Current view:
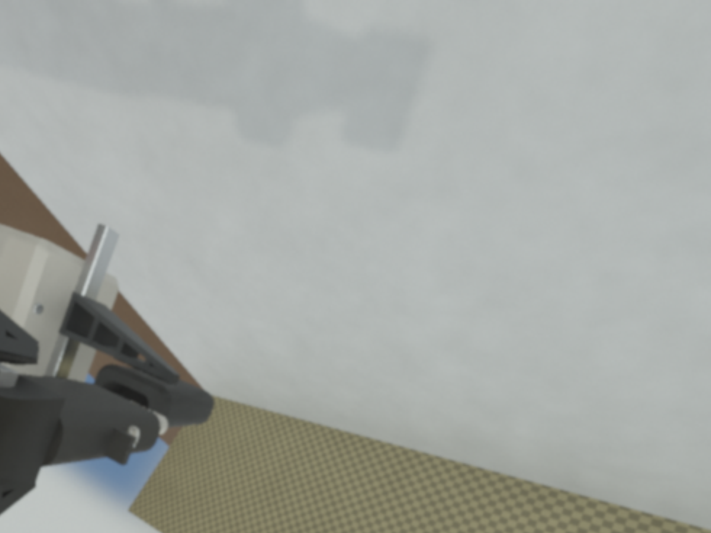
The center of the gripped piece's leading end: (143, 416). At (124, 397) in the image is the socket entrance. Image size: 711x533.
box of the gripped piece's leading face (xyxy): [120, 400, 167, 432]
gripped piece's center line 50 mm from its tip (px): (36, 415)
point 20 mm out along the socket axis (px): (97, 396)
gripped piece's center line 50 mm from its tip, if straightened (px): (43, 420)
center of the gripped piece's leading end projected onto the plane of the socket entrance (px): (171, 415)
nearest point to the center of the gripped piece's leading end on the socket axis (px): (90, 395)
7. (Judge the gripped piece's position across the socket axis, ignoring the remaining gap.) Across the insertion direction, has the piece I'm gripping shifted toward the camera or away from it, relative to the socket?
It has shifted toward the camera.
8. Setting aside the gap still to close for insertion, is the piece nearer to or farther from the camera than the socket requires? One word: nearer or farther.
nearer
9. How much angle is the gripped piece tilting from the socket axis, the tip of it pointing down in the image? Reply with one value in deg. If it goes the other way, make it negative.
+1
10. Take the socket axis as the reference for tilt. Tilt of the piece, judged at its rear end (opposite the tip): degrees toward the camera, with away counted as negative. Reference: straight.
-2°
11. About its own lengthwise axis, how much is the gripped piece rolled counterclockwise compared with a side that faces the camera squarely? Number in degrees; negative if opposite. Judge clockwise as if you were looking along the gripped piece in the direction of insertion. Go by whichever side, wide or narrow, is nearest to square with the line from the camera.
-23
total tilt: 2°
